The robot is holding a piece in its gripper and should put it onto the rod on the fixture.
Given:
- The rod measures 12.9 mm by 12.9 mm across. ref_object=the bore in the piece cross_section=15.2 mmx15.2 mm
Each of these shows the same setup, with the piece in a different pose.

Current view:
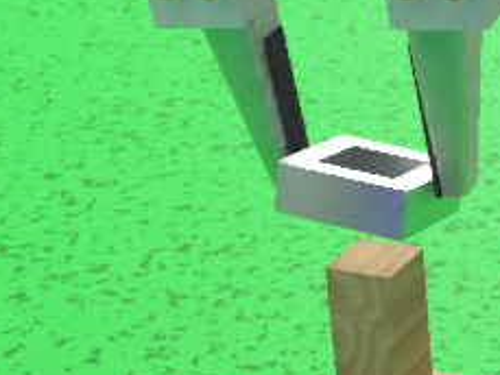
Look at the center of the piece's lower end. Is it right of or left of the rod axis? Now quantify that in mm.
left, 0.3 mm
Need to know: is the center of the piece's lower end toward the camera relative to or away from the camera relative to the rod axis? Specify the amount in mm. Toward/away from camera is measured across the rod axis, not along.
away, 0.2 mm
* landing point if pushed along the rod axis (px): (372, 257)
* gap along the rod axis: 8.9 mm

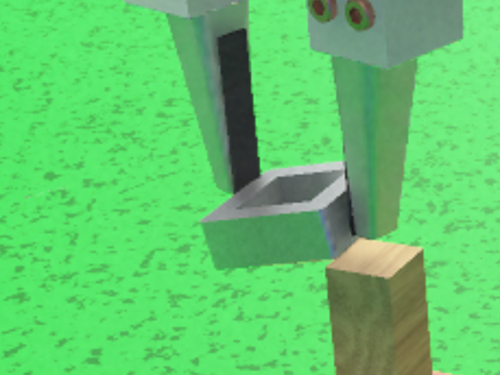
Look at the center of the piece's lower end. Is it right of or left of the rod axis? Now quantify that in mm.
left, 11.2 mm
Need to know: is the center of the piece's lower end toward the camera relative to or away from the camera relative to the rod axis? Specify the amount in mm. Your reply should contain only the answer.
toward, 3.9 mm
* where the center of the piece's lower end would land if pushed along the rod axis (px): (311, 273)
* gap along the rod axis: 7.0 mm

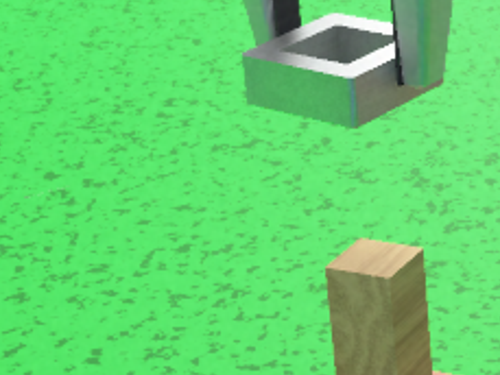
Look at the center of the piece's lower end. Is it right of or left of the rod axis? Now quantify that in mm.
left, 2.4 mm
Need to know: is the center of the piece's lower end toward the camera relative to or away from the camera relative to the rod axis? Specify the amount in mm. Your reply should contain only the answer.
away, 3.9 mm
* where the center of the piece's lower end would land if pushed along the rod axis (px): (360, 249)
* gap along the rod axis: 29.7 mm

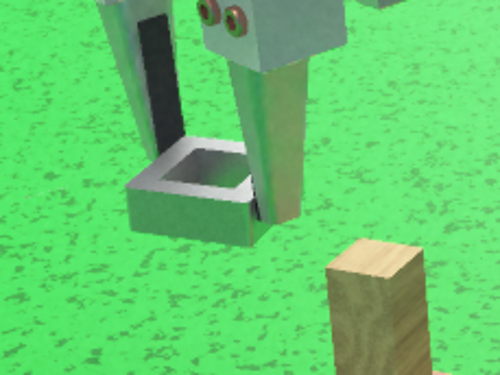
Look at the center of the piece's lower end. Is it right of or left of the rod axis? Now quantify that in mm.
left, 27.0 mm
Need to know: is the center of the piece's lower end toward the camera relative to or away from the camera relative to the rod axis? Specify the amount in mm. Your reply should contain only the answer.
away, 22.0 mm
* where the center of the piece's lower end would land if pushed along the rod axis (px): (220, 222)
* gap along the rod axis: 2.1 mm

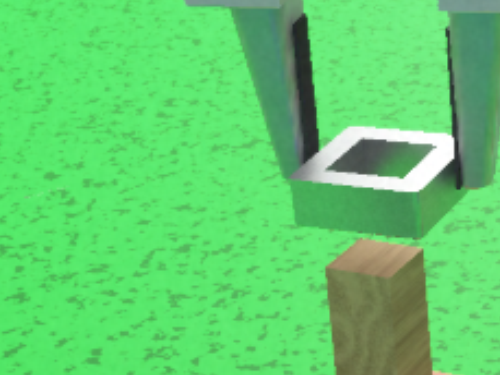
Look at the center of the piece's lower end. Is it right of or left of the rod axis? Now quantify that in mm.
right, 3.0 mm
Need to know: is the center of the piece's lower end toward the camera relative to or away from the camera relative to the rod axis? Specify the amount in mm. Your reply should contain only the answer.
away, 5.0 mm
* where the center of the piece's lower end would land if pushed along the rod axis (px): (390, 244)
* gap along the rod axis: 7.8 mm

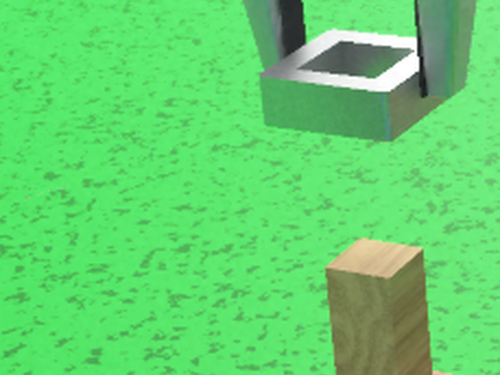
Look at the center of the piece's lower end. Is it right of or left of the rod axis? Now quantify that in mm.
0.0 mm
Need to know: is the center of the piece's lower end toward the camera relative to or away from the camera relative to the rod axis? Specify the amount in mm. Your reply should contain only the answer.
0.0 mm
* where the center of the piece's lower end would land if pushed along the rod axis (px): (374, 257)
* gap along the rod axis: 28.1 mm

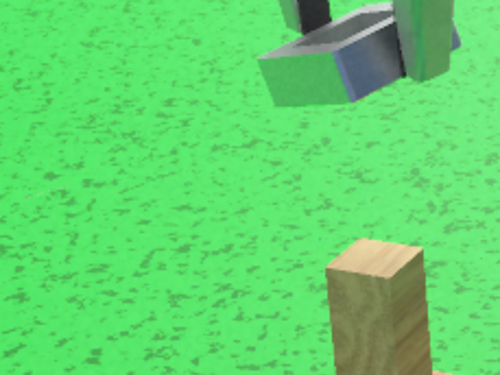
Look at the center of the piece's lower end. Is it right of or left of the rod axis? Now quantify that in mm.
right, 1.6 mm
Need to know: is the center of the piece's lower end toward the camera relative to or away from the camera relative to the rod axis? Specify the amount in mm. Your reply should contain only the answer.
toward, 0.9 mm
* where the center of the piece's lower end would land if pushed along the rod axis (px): (383, 258)
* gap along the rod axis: 34.1 mm

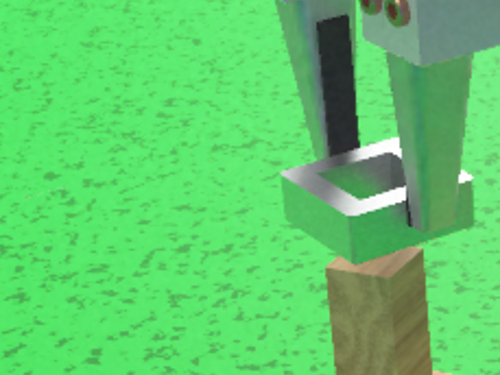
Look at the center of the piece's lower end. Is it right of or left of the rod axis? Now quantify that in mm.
right, 1.4 mm
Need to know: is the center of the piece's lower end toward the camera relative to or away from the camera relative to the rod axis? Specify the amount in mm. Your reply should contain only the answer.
toward, 1.9 mm
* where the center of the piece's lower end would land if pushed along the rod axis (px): (382, 261)
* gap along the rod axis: 7.5 mm
